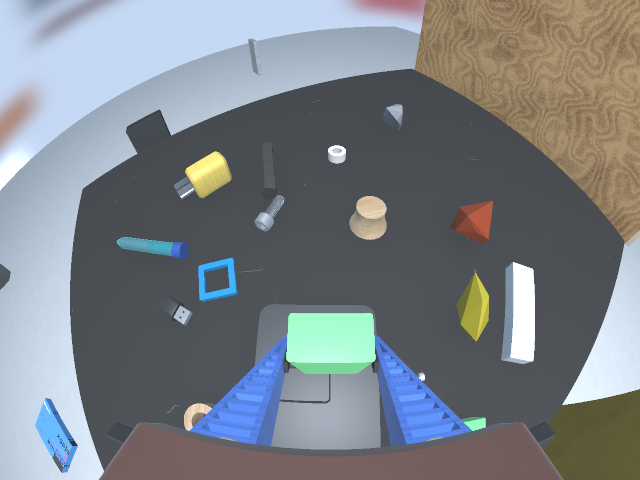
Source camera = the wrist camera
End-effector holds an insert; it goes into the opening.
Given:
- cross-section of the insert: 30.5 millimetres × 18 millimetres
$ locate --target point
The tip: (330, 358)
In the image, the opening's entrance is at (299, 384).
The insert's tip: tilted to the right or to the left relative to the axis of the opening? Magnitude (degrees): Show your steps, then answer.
Tip at (330, 358)
50 mm back along its center line: (330, 342)
If it were straight, that would be at (330, 342)
The difference has a component of 0.0 px to the right
At about 2.62 px/mm, that's 0.0 / 2.62 = 0.0 mm
Its rear end leans asin(0.0 / 50) = 0° that way
=> 0°

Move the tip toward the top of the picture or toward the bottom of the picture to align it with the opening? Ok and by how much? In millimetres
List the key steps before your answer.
Tip at (330, 358), opening at (299, 384)
Gap along the axis ≈ 0.1 mm
Pushed straight in, it lands at (330, 358)
Its miss has a component of 26.3 px toward the top of the picture
Scale that way ≈ 1.72 px/mm
Offset = 26.3 / 1.72 = 15.3 mm
=> down, 15.3 mm
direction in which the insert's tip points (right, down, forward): [0.00, 0.55, 0.84]
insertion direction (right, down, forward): [0.00, 0.55, 0.84]
